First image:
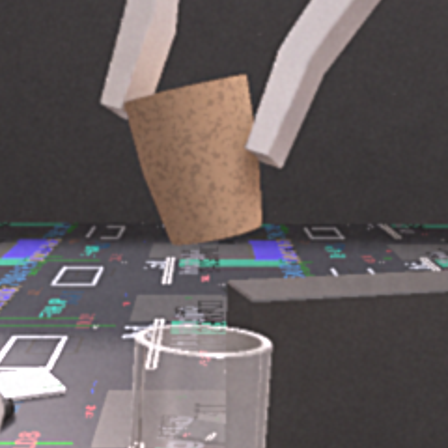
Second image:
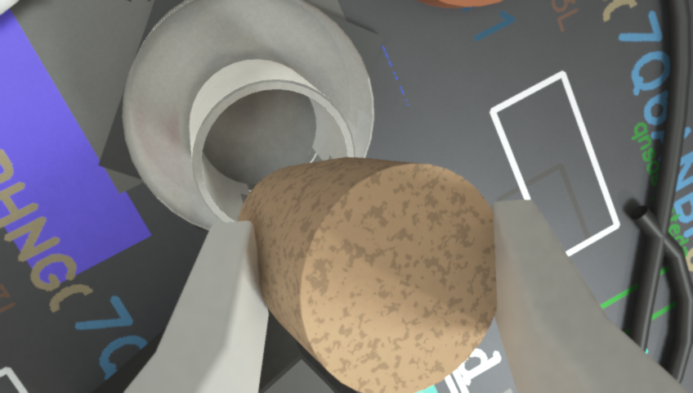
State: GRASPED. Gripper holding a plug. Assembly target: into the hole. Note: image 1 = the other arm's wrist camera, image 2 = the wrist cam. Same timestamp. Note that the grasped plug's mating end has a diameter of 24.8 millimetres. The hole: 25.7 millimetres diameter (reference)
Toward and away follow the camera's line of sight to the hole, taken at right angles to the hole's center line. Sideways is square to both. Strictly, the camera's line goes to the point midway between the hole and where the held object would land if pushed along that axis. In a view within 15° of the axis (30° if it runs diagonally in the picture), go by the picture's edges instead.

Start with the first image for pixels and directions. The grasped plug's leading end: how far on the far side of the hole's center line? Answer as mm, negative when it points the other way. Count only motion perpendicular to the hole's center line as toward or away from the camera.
5
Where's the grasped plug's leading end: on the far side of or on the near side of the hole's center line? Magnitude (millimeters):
5 mm to the far side
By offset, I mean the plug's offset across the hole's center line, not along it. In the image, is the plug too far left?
No
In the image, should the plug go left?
Yes
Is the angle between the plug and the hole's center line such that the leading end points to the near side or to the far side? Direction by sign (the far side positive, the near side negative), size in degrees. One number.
1
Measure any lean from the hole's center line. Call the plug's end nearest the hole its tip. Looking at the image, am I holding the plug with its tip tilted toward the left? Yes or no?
No
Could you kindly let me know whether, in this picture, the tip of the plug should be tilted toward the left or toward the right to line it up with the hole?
The tip should be tilted toward the left.
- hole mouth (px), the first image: (203, 338)
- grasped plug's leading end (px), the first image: (216, 233)
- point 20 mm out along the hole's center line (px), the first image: (209, 245)
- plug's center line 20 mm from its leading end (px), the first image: (196, 142)
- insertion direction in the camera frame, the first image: [-0.06, 0.99, 0.11]
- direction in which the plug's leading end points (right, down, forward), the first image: [0.21, 0.97, 0.12]
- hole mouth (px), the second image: (276, 162)
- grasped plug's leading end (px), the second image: (299, 230)
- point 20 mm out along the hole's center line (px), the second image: (292, 194)
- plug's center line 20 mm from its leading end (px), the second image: (362, 259)
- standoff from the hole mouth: 22 mm
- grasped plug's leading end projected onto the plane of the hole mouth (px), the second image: (280, 189)
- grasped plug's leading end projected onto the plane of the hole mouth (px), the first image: (210, 334)
